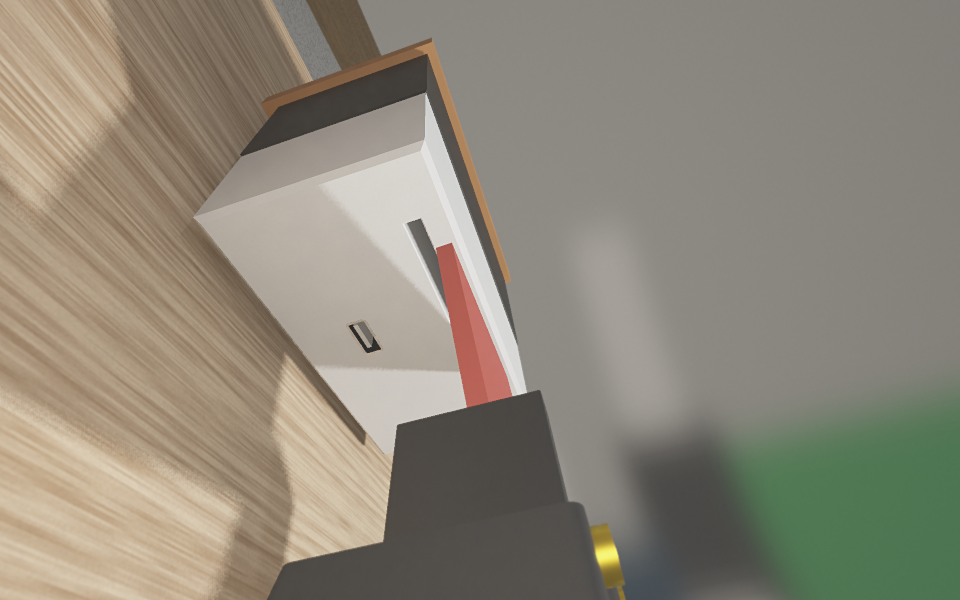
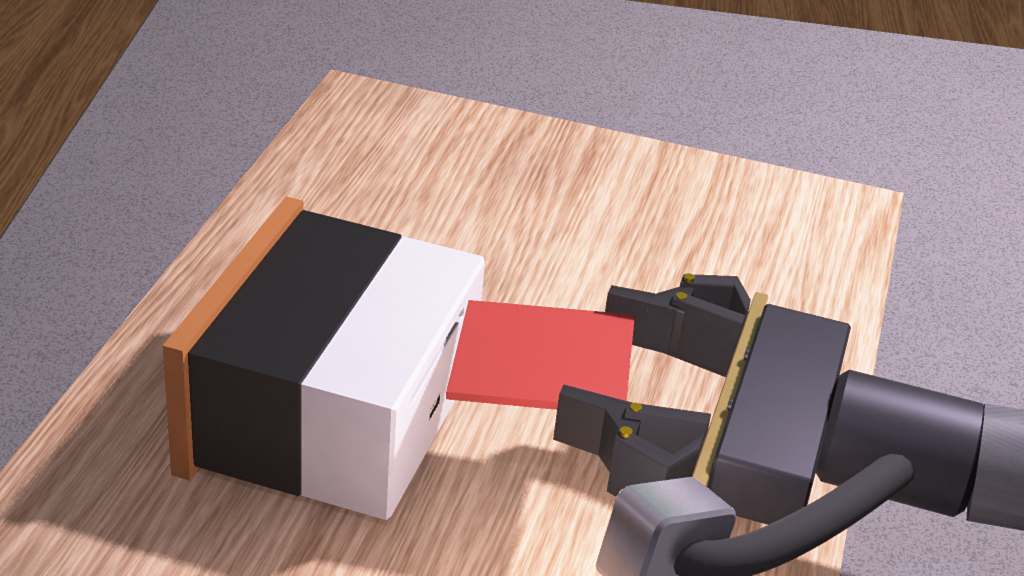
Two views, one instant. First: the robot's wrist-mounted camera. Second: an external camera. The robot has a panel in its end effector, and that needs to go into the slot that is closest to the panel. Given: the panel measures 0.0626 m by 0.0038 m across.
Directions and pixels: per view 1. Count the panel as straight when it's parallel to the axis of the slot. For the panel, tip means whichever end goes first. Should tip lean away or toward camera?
away
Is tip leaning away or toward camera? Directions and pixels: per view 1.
toward
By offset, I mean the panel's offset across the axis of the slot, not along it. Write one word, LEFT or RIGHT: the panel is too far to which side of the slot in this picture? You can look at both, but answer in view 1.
RIGHT
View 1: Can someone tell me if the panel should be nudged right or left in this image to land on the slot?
It should be nudged left.
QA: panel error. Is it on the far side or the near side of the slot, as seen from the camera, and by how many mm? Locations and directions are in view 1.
Near side, 2.2 mm
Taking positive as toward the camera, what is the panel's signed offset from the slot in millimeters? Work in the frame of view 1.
+2.2 mm
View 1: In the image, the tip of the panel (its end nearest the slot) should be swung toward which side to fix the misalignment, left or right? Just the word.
right
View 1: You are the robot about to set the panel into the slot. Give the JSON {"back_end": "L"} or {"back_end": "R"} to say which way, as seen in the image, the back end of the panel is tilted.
{"back_end": "R"}
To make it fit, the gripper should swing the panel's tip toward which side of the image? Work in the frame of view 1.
Right
